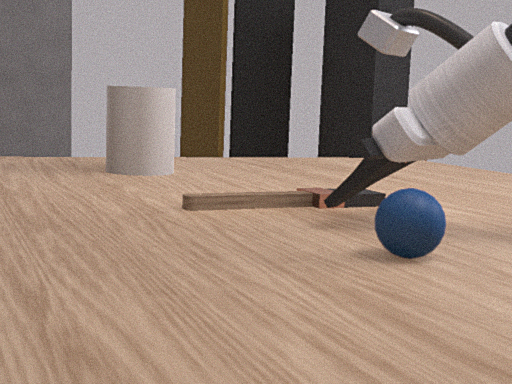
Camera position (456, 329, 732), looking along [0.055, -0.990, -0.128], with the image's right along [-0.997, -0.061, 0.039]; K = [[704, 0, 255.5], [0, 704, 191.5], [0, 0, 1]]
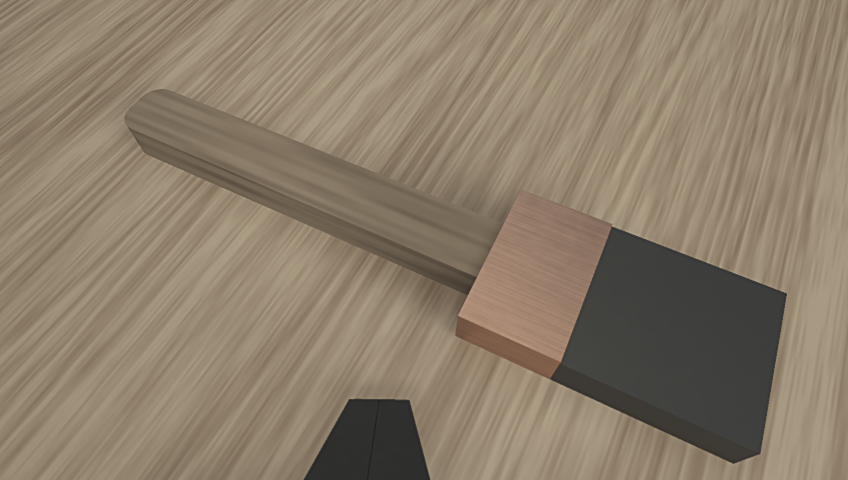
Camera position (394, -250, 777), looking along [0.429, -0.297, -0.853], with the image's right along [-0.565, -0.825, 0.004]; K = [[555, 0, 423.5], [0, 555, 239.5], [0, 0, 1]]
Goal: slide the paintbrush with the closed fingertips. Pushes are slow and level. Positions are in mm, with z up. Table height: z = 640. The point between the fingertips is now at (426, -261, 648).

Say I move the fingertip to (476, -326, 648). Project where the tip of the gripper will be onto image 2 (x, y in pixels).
(477, 150)

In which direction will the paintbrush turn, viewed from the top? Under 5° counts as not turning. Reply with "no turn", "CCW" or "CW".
CW
